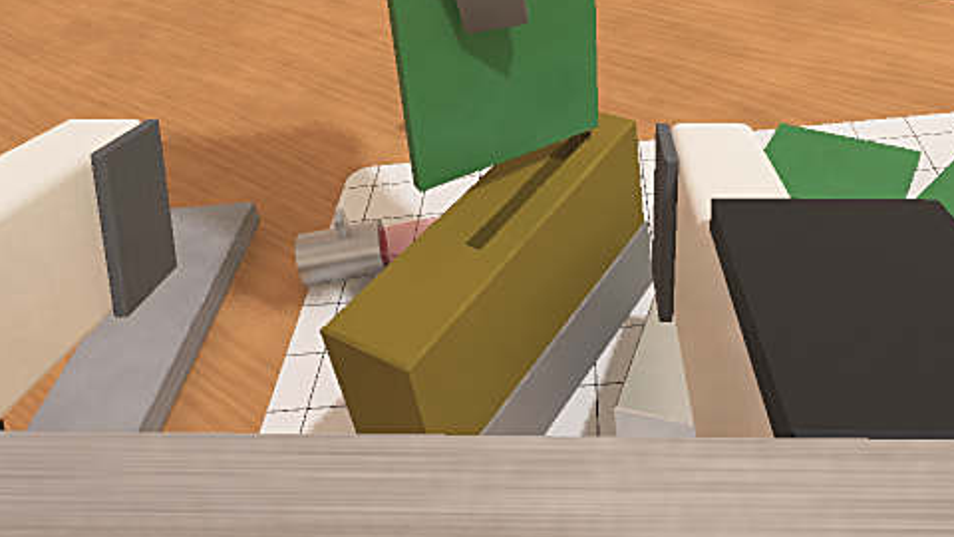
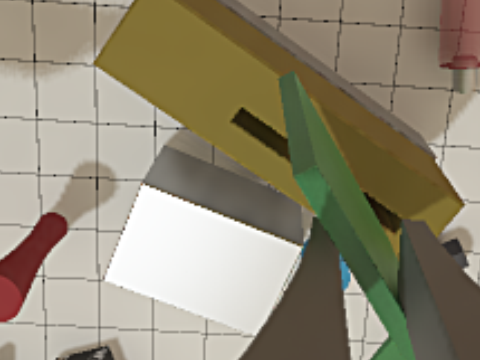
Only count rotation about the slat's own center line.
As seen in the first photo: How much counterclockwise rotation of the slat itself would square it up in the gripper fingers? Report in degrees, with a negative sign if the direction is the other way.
-30

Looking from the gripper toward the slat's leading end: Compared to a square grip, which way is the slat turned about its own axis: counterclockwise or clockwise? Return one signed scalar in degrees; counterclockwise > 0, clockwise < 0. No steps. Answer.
+30

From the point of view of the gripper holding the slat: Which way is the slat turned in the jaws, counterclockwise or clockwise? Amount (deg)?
counterclockwise, 30°
